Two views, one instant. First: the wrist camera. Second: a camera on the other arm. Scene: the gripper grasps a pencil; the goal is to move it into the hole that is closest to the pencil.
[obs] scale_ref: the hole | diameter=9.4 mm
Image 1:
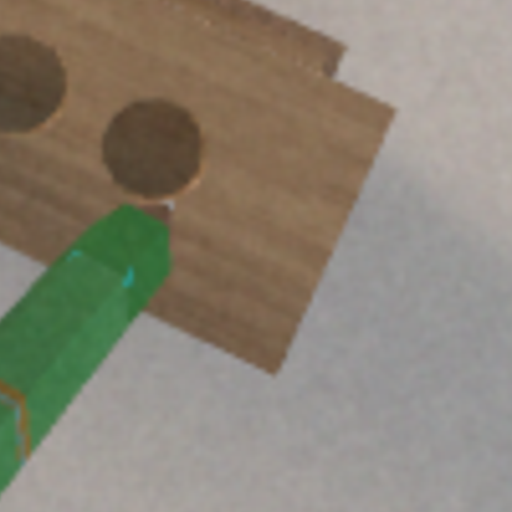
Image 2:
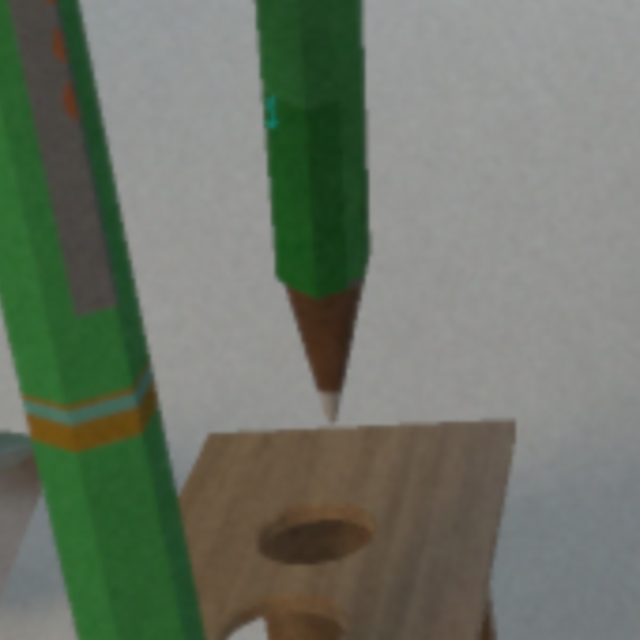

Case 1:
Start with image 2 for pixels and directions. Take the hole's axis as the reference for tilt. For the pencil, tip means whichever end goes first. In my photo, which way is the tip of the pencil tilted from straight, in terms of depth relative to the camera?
Away from the camera
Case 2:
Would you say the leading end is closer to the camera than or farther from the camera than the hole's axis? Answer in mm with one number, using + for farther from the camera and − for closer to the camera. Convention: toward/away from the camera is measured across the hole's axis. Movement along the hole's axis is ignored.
0.4
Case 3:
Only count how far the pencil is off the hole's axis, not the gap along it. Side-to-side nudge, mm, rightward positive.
-2.7 mm
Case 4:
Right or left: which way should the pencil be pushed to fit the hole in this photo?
It should be pushed to the left.
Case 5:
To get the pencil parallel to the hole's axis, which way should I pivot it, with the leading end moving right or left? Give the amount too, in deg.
right, 4.0°
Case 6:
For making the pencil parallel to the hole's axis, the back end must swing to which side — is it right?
no
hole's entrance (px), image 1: [154, 150]
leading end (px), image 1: [168, 204]
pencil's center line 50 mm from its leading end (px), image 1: [24, 370]
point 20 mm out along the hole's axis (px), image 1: [187, 201]
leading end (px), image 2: [331, 420]
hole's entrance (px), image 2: [314, 532]
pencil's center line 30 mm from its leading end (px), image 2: [314, 104]
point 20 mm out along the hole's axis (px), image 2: [277, 305]
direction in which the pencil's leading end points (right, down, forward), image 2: [0.13, 0.72, 0.69]
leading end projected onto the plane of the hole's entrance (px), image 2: [348, 525]
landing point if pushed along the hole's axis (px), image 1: [153, 179]
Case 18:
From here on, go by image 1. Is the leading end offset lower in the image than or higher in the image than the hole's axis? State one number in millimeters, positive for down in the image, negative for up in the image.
2.7
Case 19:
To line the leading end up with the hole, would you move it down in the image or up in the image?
up
